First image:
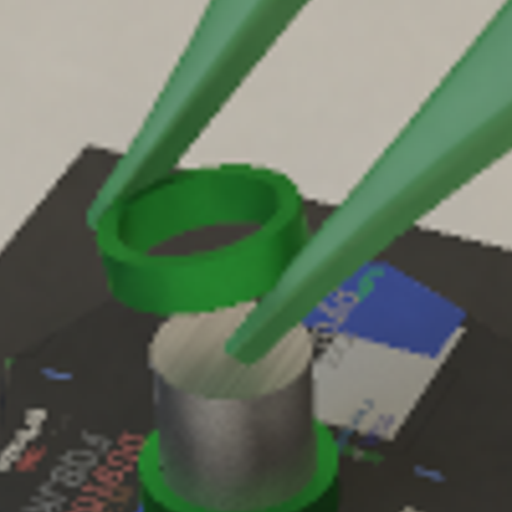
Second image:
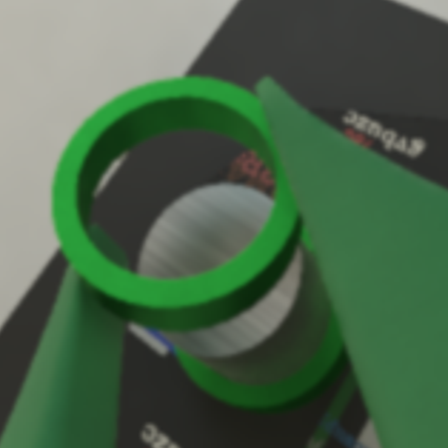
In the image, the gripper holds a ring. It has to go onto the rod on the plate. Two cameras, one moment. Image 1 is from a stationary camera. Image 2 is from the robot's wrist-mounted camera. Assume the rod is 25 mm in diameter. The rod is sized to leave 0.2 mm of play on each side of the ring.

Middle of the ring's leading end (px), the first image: (210, 263)
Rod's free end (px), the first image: (231, 349)
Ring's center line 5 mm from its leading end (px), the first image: (203, 234)
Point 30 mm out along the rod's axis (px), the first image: (221, 193)
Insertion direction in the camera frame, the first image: [-0.01, 0.72, 0.70]
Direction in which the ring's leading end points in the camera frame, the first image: [0.16, 0.81, 0.57]
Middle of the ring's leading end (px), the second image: (184, 211)
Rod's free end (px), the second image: (217, 265)
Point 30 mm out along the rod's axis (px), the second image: (143, 194)
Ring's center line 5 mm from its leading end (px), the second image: (179, 193)
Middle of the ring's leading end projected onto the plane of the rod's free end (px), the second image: (220, 249)
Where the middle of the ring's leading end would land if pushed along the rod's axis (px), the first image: (215, 349)

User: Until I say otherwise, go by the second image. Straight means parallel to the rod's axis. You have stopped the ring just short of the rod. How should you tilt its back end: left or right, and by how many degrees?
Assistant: Left, 11.1°

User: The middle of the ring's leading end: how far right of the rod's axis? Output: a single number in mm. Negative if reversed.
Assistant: 0.6

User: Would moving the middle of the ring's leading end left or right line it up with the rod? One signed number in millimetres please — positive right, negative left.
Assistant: -0.6

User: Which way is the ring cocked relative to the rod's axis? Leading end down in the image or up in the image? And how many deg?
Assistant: 7.0° down

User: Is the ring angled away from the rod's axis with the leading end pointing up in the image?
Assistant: No

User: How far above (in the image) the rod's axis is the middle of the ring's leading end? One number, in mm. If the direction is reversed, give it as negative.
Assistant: 2.4
